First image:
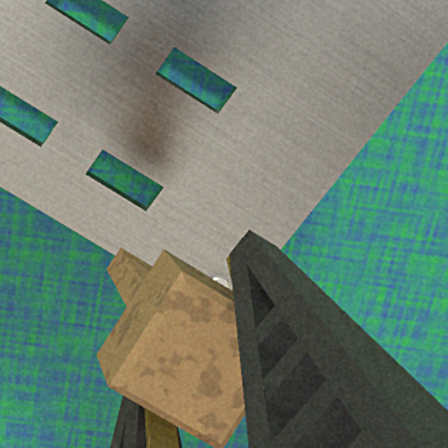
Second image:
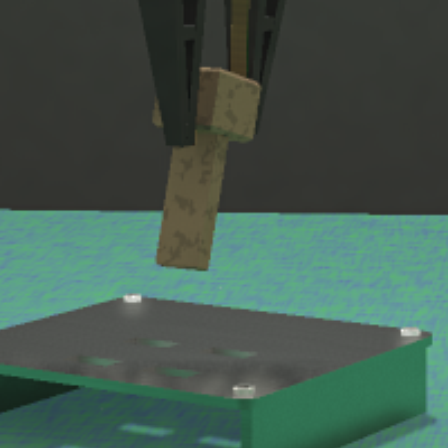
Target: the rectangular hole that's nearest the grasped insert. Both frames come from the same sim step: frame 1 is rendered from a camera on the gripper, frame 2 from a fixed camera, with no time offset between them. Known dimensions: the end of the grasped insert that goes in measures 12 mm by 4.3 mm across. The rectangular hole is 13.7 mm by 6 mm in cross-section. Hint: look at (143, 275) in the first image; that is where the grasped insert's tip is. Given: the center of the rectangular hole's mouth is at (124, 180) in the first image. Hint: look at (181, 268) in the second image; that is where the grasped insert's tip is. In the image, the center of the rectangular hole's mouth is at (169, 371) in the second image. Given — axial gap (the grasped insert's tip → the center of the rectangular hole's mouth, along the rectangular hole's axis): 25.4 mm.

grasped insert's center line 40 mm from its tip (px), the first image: (194, 351)
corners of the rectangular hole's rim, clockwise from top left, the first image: (102, 149), (164, 187), (146, 211), (84, 174)
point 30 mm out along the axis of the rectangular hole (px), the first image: (122, 253)
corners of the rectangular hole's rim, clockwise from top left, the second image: (138, 370), (154, 365), (201, 372), (185, 377)
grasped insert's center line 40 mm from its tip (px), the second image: (208, 96)
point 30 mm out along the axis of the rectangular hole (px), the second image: (167, 244)
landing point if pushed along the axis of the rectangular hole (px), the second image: (183, 377)
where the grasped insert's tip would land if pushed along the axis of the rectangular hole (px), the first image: (143, 212)
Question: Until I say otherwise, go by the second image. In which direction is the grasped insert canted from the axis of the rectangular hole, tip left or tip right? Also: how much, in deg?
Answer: left, 10 degrees
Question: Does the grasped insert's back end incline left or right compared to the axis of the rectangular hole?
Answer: right
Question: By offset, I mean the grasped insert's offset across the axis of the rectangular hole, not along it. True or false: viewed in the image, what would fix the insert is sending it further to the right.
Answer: False
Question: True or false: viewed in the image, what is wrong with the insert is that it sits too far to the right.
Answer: True
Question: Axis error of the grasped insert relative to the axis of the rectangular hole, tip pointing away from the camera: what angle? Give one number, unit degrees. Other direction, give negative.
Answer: -13
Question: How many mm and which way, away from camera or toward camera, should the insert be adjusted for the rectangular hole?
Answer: 6.6 mm away from the camera.
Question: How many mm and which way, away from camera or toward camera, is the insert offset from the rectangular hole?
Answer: 6.6 mm toward the camera.
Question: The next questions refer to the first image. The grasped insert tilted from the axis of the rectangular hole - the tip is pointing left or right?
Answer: left
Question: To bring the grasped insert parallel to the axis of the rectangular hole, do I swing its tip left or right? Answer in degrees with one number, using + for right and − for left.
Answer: 9
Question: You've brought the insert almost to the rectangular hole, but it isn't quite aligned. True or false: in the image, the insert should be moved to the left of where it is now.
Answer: True
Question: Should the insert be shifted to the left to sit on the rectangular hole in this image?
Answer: Yes
